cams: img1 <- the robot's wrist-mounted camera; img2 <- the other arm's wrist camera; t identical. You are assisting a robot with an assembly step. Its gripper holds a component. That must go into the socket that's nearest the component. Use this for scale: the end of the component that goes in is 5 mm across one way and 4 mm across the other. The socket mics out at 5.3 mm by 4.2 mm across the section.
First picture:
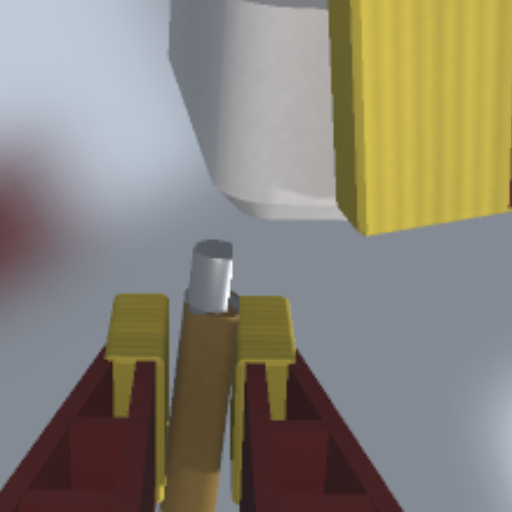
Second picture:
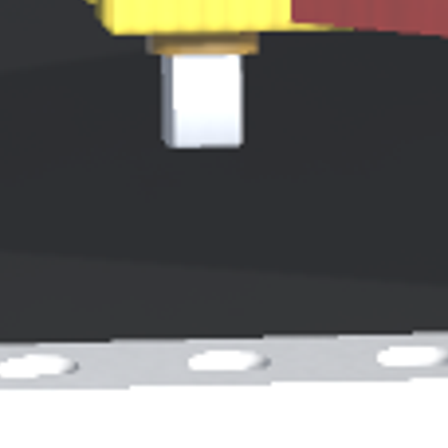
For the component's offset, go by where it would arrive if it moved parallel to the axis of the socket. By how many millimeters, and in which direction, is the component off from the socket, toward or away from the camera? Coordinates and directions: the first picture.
0.7 mm away from the camera
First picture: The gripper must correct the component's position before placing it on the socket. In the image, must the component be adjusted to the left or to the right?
To the right
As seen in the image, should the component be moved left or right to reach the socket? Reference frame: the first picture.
Right
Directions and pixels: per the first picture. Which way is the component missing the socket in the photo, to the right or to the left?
It's missing it to the left.
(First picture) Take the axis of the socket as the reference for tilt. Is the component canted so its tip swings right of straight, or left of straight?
Right
